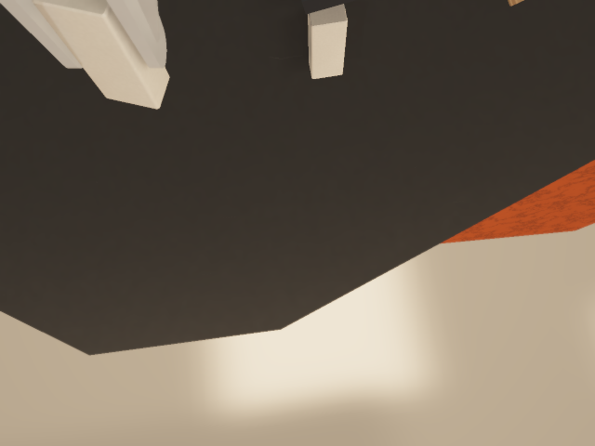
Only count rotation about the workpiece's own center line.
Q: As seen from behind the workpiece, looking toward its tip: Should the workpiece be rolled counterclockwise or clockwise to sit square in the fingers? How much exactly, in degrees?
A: 13 degrees counterclockwise
